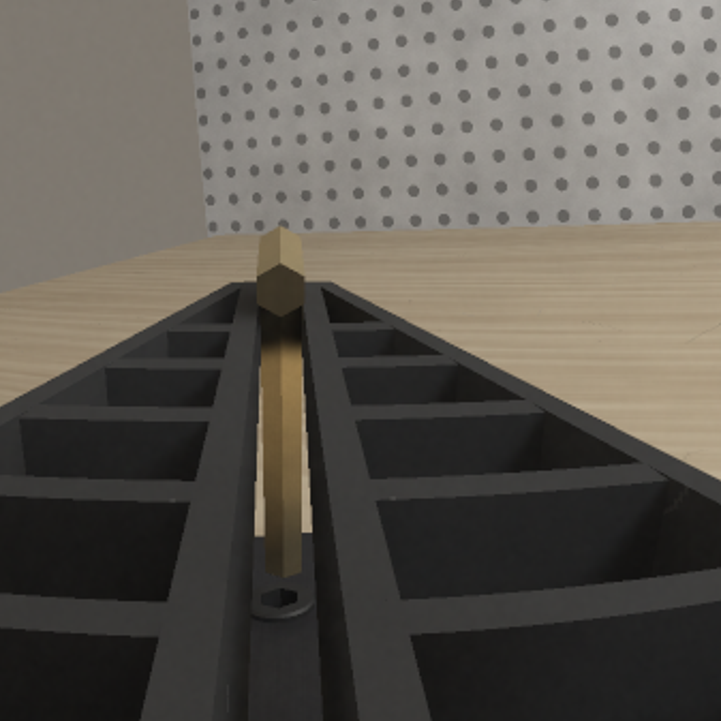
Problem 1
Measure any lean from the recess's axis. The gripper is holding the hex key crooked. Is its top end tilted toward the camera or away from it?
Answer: toward
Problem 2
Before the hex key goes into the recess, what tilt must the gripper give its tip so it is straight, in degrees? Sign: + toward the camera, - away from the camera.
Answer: +6°
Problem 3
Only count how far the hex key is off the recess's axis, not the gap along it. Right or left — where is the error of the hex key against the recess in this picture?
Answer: Right
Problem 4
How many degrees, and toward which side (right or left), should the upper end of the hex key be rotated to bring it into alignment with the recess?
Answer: 4° to the left
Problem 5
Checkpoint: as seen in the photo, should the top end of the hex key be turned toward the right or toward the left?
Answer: left
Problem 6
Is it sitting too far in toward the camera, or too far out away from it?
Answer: Too far in toward the camera
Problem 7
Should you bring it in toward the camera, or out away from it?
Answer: Out away from it
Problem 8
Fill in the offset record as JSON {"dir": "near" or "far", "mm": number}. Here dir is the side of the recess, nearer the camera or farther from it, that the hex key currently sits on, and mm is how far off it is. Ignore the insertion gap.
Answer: {"dir": "near", "mm": 2.9}
